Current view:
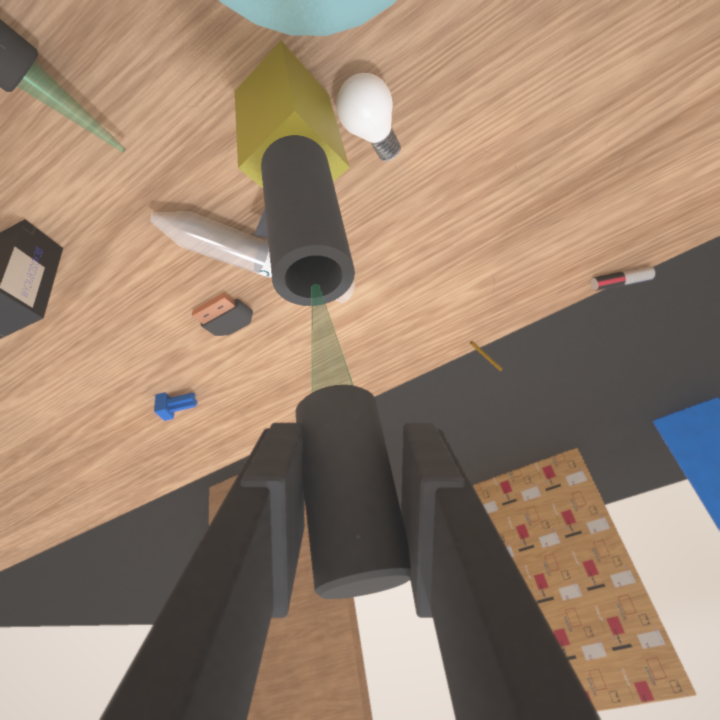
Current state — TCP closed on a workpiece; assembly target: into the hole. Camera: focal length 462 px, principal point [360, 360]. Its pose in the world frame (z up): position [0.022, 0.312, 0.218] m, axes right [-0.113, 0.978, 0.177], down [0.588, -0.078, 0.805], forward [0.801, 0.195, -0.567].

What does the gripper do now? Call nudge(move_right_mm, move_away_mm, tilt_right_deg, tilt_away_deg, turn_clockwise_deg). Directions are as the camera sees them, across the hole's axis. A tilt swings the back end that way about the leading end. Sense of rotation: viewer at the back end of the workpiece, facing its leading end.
nudge(0.0, 1.1, 0, 0, 0)
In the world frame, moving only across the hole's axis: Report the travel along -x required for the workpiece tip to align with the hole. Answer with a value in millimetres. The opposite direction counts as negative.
-1
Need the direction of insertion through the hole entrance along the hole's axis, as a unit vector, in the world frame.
[0.00, 0.00, -1.00]
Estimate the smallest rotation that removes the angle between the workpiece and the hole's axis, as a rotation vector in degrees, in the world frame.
[0, 0, 0]
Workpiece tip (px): [315, 286]
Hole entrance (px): [314, 277]
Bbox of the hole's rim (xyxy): [284, 255, 342, 297]
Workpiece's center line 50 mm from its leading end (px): [341, 441]
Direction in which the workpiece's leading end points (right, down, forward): [-0.17, -0.81, 0.57]
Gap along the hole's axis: 5 mm
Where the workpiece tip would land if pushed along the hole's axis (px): [313, 275]
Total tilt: 0°
